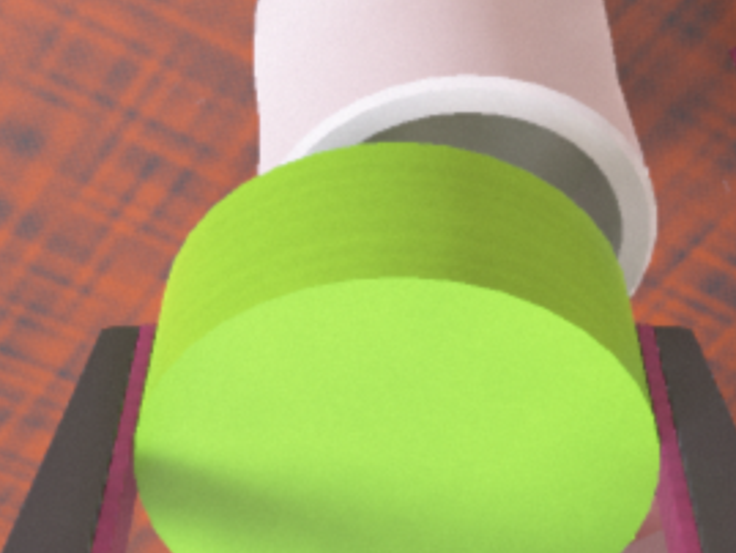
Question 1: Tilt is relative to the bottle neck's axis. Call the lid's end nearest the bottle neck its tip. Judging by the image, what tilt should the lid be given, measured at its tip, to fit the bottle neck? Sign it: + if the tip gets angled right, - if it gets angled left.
-3°
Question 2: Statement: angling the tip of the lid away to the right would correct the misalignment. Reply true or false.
false
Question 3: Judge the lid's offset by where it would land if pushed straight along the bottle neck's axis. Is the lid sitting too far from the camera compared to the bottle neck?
Yes
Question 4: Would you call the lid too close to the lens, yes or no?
No
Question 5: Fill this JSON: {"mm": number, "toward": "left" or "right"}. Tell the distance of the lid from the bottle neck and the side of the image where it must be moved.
{"mm": 8, "toward": "right"}
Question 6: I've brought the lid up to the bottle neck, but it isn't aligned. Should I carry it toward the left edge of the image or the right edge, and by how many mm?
The right edge, 8 mm
